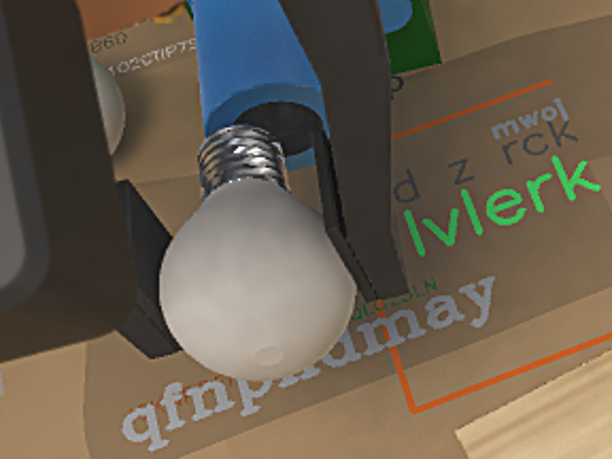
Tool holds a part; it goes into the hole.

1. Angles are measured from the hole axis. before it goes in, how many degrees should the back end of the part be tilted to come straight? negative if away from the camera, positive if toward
-11°
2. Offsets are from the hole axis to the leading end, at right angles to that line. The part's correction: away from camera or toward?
Toward the camera.
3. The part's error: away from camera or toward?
Away from the camera.
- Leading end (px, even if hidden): (240, 154)
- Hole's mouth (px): (278, 130)
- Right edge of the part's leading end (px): (279, 150)
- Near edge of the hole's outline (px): (275, 101)
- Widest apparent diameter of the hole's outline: 92 px
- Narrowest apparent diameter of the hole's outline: 56 px
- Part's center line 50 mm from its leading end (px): (266, 335)
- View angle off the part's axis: 41°
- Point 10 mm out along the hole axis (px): (283, 168)
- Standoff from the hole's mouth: 3.9 mm
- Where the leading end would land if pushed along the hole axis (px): (238, 139)
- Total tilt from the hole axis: 11°
